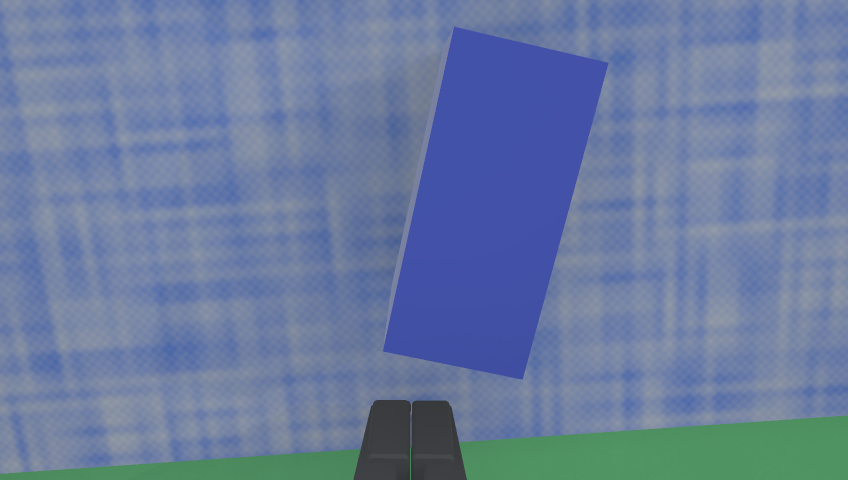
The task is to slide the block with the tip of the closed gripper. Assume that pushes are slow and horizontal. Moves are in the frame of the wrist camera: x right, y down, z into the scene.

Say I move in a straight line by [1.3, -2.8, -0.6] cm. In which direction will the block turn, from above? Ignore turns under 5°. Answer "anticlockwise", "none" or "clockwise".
anticlockwise

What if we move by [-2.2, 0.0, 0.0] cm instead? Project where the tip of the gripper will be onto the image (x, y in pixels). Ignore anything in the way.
[301, 437]
